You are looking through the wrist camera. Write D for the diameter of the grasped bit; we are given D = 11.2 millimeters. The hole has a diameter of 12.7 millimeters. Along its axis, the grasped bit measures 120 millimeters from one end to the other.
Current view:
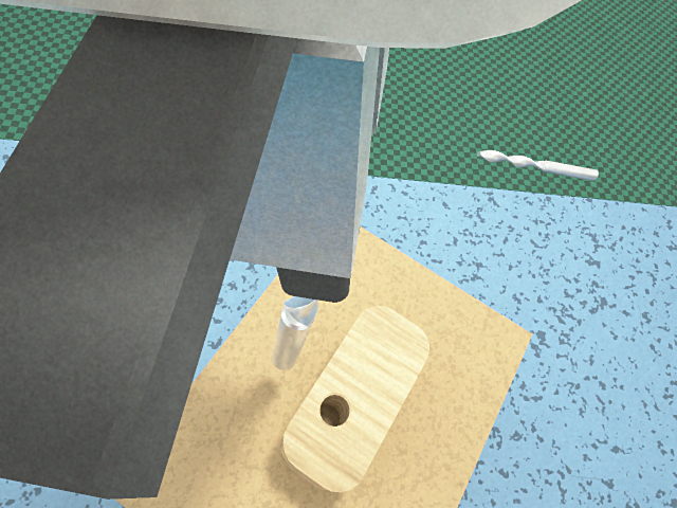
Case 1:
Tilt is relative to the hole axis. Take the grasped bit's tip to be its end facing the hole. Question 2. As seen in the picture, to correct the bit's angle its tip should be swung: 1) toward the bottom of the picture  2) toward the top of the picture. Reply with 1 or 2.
2
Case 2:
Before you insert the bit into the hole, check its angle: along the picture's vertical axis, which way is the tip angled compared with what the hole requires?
Down
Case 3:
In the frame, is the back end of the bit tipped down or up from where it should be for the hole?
up
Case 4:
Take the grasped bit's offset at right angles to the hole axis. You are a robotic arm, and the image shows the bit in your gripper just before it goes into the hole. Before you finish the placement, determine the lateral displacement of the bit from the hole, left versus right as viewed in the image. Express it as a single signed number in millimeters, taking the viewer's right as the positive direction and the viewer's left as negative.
-22.5 mm
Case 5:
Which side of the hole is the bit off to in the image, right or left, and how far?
Left, 22.5 mm
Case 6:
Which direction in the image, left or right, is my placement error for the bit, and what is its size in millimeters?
Left, 22.5 mm
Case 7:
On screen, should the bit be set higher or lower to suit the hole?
lower
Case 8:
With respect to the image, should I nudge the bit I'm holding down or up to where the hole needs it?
down
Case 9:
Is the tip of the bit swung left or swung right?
It's swung left.
